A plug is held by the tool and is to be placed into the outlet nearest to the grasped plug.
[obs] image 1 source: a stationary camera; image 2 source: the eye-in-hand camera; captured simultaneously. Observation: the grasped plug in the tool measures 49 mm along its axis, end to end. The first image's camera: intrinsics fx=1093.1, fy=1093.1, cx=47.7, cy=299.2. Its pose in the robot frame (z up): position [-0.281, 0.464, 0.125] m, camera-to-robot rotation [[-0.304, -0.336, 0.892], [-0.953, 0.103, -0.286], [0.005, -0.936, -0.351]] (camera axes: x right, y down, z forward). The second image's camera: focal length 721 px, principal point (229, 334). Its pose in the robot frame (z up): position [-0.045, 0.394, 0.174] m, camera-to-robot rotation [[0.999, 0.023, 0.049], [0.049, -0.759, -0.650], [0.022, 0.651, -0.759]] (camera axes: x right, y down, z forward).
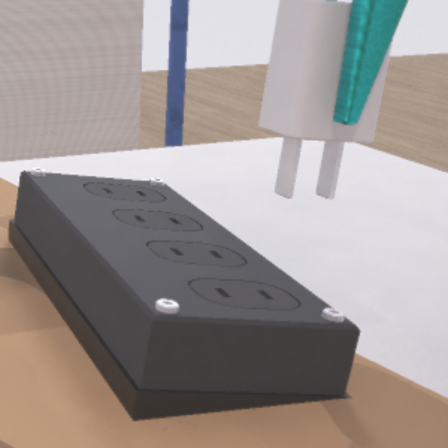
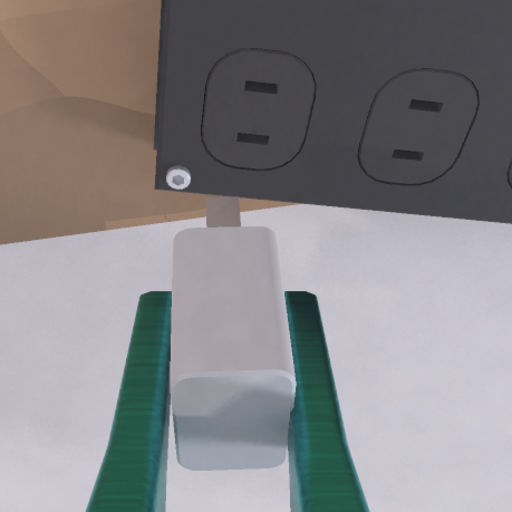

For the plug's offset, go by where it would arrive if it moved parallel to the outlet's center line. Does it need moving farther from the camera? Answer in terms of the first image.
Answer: Yes.

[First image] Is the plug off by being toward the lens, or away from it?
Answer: Toward the lens, 2.4 mm.

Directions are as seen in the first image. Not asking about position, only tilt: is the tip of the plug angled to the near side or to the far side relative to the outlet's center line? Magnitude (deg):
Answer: Near side, 1 degree

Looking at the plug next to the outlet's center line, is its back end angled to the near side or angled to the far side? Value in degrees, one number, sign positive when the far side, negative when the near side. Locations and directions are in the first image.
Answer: 1

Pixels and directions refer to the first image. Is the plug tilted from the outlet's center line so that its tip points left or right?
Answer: Right

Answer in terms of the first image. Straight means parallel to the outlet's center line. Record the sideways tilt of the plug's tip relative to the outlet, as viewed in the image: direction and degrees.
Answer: Right, 2°

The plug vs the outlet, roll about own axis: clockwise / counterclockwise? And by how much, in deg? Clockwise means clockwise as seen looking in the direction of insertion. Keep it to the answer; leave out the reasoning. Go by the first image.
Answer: Counterclockwise, 7 degrees

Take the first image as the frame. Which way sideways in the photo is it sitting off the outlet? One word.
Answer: right

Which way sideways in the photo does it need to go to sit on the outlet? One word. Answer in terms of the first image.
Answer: left

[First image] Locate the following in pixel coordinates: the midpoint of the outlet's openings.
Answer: (244, 293)

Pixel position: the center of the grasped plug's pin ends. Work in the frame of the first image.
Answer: (303, 196)

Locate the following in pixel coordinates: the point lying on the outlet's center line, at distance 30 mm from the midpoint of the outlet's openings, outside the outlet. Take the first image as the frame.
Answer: (266, 186)

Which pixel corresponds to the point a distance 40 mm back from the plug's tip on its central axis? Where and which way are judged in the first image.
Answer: (332, 38)

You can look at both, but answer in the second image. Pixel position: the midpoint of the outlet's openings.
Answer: (257, 113)

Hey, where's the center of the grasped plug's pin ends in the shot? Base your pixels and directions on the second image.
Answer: (222, 225)

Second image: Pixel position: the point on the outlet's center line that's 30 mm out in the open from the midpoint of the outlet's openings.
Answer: (261, 198)

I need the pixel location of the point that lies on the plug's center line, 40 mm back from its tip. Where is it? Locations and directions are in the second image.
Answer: (230, 381)

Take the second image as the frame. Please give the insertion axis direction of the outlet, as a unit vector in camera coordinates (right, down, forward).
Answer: [-0.01, -0.75, 0.66]

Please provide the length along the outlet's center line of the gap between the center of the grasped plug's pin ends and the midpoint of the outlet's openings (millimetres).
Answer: 29.6 mm

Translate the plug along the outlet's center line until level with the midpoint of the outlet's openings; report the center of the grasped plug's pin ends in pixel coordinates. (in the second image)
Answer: (222, 140)

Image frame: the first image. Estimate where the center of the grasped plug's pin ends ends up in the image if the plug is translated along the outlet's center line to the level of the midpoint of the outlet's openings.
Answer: (280, 303)

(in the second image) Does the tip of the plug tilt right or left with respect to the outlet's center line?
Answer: Left

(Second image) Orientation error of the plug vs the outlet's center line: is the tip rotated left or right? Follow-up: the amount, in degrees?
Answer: Left, 2 degrees

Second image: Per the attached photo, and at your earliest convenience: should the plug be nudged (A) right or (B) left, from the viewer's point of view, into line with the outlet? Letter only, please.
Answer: A

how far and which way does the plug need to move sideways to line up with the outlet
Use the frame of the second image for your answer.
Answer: 7.8 mm right
